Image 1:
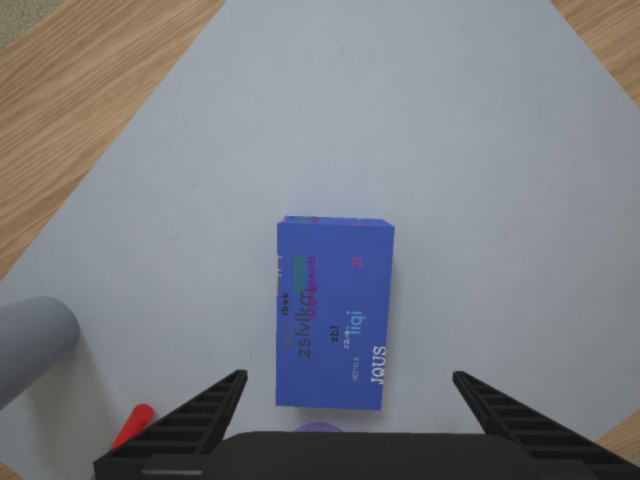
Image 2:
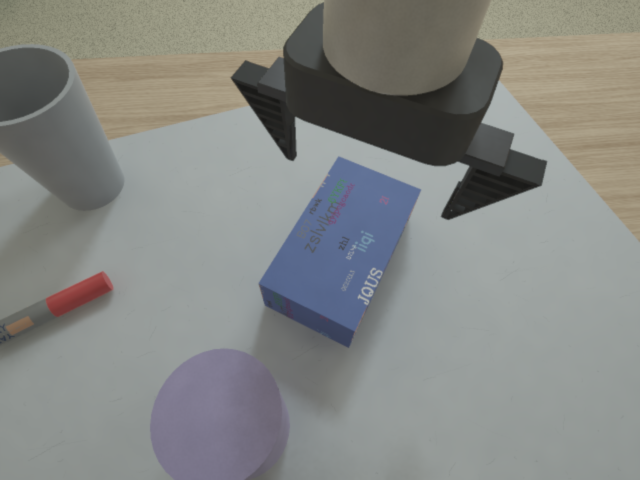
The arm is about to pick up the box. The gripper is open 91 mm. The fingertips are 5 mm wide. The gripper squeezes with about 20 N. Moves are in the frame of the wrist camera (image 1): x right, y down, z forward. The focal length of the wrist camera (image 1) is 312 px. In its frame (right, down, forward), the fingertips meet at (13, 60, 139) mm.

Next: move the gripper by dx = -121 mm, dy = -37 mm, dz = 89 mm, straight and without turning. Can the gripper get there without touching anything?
No

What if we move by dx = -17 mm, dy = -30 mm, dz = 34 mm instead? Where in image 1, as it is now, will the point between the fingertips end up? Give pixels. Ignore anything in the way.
(312, 293)

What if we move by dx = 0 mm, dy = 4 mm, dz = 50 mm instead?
(341, 346)

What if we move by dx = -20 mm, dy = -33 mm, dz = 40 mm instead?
(308, 287)
